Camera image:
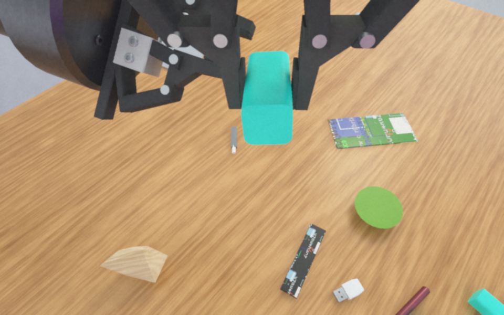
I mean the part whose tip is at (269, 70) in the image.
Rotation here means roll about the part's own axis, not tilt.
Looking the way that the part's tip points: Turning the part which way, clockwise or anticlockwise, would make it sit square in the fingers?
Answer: Clockwise
